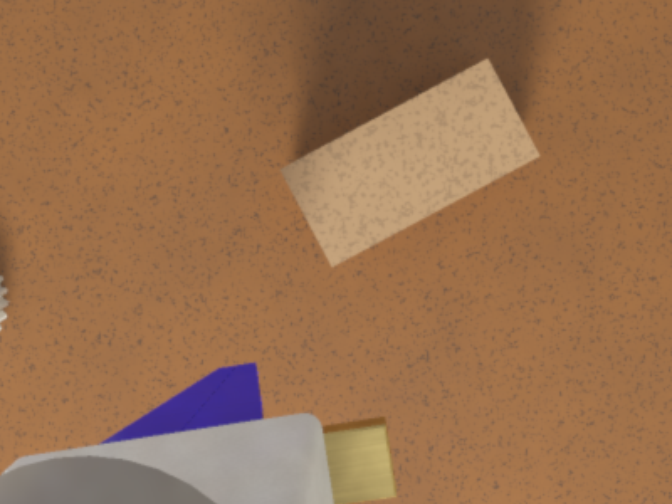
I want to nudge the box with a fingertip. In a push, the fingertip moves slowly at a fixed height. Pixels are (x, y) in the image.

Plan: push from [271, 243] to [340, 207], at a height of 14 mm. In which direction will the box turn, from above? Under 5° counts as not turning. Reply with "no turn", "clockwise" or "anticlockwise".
no turn
